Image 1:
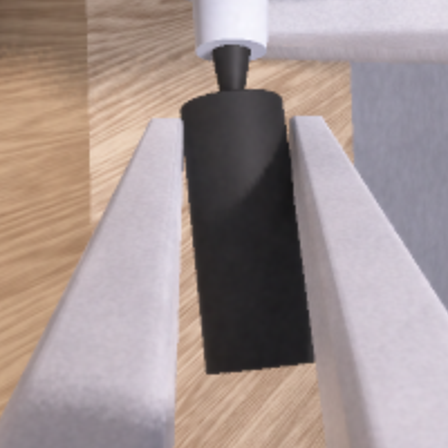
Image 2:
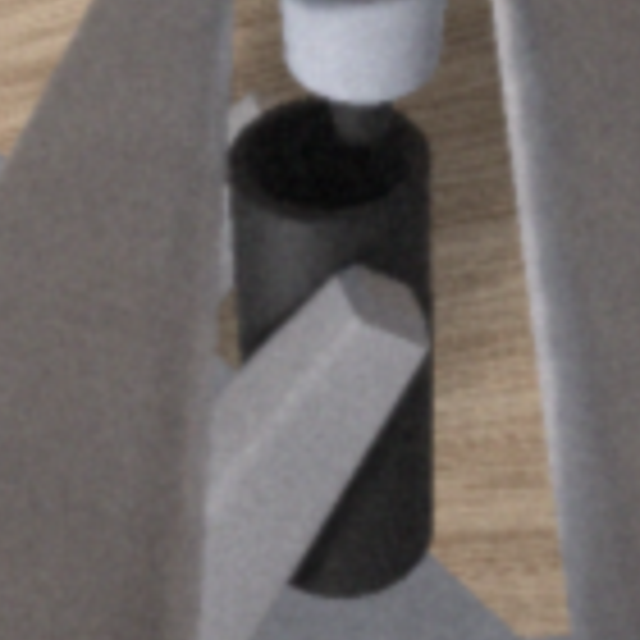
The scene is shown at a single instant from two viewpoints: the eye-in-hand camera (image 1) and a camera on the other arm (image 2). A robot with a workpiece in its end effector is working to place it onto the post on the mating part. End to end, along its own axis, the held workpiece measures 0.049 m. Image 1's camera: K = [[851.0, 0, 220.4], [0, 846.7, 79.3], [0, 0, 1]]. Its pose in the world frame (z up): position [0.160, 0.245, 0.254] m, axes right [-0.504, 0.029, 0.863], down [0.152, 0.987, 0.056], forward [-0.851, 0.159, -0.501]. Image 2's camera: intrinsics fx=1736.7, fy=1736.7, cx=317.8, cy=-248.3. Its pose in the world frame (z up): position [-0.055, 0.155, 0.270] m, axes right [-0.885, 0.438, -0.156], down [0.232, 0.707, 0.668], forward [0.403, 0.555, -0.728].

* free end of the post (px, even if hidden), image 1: x=232, y=96
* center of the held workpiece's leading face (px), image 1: x=231, y=104
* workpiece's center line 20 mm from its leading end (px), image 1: x=243, y=206
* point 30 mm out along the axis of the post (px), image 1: x=235, y=249
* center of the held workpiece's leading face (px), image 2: x=328, y=154
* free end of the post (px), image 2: x=361, y=128
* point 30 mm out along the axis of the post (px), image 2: x=357, y=347
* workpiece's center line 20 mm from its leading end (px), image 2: x=334, y=315
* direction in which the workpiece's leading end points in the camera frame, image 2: [-0.03, -0.91, -0.41]
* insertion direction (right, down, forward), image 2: [0.00, -0.87, -0.49]
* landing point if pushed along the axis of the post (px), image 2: x=328, y=133
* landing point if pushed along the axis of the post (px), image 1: x=230, y=91

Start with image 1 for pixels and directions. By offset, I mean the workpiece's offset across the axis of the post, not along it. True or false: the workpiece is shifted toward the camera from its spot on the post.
True

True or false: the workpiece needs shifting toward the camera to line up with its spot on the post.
False

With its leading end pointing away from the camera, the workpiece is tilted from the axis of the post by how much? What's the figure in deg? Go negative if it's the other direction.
0

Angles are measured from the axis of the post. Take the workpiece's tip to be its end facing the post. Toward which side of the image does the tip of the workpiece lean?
Left

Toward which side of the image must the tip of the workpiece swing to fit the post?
Right

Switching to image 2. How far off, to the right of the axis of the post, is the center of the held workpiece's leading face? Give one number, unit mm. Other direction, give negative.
-3.1

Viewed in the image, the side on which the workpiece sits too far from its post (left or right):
Left
